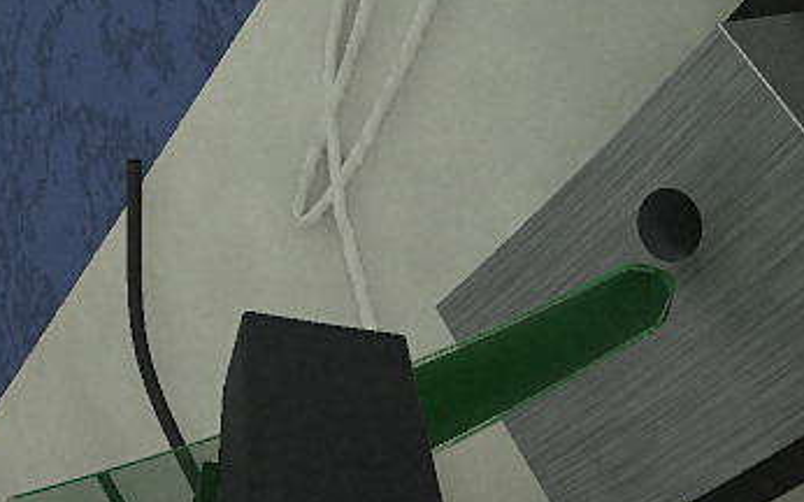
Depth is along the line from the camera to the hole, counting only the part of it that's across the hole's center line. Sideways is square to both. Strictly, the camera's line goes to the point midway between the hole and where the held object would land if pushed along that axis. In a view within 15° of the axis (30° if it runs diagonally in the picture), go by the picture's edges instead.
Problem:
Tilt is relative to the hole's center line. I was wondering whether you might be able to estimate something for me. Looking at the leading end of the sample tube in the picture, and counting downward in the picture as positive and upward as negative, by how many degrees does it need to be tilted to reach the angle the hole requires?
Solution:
+2°
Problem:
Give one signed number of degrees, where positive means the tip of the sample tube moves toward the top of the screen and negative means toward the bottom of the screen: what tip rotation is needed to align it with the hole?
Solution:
-2
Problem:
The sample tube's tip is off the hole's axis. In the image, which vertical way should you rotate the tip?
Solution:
Down
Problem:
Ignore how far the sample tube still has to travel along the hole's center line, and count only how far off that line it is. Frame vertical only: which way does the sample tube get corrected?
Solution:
Toward the top
